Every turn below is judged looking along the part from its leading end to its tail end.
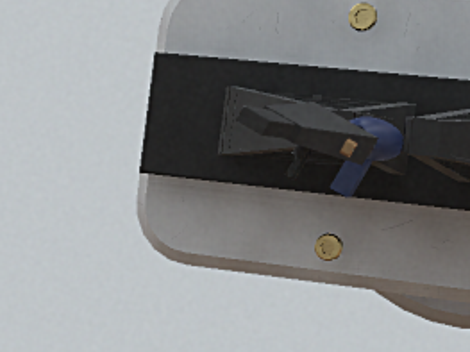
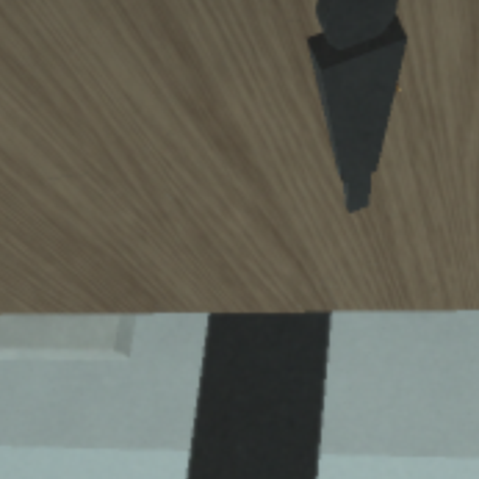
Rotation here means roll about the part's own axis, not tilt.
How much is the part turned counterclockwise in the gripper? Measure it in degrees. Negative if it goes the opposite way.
-23
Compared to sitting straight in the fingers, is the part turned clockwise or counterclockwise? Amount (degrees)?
23° clockwise
